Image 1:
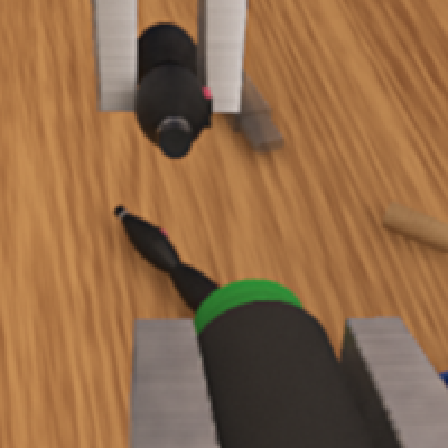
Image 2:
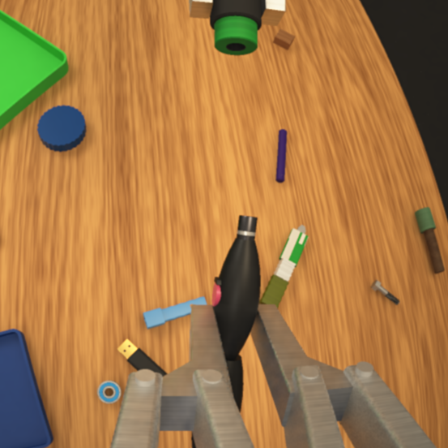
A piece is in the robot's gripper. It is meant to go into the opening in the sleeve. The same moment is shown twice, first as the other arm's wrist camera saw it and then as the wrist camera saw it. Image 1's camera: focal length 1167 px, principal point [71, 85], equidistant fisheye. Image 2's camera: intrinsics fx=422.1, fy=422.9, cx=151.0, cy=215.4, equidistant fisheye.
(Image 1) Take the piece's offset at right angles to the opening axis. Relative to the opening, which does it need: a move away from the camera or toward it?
away

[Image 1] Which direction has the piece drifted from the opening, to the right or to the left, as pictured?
It has drifted to the left.

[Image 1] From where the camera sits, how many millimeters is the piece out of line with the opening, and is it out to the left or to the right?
3.0 mm, to the left

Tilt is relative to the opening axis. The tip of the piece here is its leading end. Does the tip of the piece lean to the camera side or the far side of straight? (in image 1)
It leans to the camera side, by 5°.

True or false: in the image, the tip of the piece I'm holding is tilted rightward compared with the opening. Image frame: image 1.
False

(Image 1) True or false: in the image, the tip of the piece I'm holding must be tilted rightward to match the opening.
True

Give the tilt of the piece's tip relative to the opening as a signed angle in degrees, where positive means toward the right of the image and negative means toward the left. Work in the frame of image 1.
-2°
